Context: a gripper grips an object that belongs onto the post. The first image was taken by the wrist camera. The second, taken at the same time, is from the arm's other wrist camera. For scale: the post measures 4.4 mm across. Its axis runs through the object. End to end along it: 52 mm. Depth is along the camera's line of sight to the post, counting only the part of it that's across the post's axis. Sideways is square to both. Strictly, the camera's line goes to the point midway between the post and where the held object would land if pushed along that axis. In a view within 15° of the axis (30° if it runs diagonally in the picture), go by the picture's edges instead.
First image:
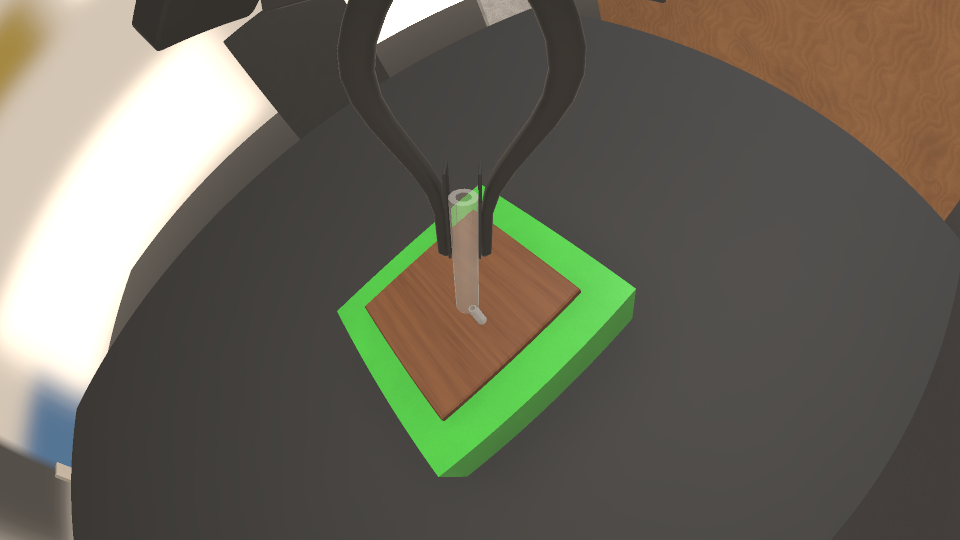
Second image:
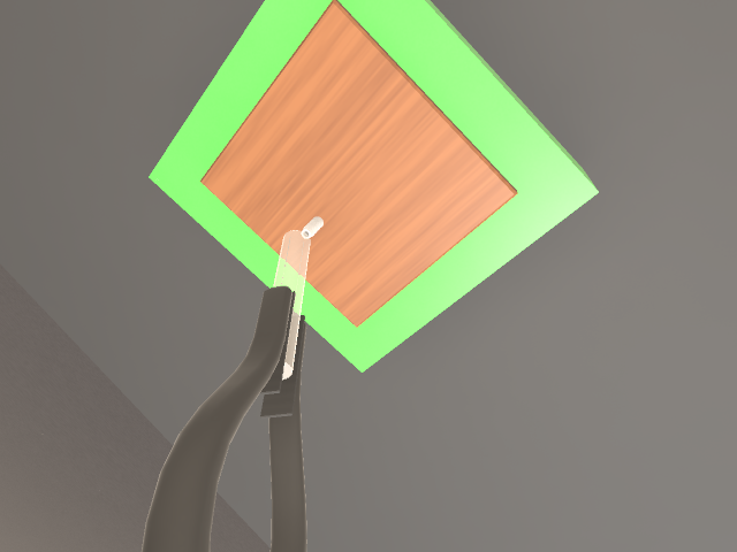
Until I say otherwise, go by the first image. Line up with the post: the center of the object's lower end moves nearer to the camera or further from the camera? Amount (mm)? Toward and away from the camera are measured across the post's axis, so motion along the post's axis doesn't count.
further, 1.0 mm

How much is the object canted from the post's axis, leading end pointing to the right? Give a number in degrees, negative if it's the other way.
-22

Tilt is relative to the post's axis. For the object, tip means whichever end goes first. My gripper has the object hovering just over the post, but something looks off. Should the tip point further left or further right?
Further right.
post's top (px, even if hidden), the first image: (472, 308)
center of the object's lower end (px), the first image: (467, 304)
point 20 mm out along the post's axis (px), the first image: (453, 285)
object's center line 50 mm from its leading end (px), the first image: (463, 202)
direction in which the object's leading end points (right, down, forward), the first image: [0.00, 0.68, 0.73]
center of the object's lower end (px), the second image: (296, 240)
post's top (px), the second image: (305, 234)
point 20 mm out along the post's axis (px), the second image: (283, 257)
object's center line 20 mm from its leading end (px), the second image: (289, 282)
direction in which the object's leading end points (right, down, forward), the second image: [0.00, -0.68, 0.73]
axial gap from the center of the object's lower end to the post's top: 5.6 mm
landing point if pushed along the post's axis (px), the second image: (302, 234)
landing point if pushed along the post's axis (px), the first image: (472, 310)
